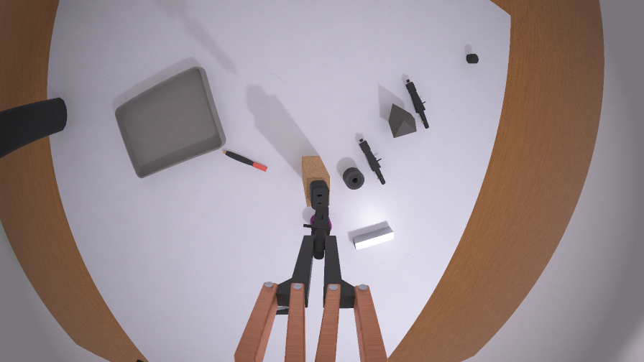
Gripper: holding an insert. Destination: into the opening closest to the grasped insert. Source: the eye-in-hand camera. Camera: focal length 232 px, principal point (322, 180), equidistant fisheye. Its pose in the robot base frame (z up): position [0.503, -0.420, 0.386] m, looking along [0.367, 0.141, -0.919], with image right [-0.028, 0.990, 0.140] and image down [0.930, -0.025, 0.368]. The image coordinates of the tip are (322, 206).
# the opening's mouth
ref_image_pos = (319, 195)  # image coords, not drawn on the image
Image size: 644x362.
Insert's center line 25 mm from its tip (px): (321, 217)
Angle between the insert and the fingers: 0 deg
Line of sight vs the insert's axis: 23 deg
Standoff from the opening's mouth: 24.0 mm
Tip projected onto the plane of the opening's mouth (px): (319, 196)

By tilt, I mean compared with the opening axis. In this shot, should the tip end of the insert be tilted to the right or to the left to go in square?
It should be tilted to the left.

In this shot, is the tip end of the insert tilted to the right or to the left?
It's tilted to the right.

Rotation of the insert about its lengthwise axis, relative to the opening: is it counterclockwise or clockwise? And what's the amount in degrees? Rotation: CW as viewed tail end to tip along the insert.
Can't tell exactly from this view: probably between 13 deg clockwise and 41 deg counterclockwise. A closer look or another angle would help.

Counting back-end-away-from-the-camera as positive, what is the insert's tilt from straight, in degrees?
-8 degrees

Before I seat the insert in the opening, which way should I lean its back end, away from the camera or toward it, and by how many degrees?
Away from the camera, by 8 degrees.

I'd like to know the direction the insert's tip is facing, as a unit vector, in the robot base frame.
[0.09, 0.17, -0.98]

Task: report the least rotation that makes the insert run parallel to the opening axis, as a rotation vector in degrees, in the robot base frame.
[-10, 5, 0]

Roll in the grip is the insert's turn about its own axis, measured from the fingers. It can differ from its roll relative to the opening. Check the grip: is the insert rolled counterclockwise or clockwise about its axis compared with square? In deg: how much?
Hard to tell from this view: probably between 27 deg clockwise and 27 deg counterclockwise. A closer look or another angle would help.
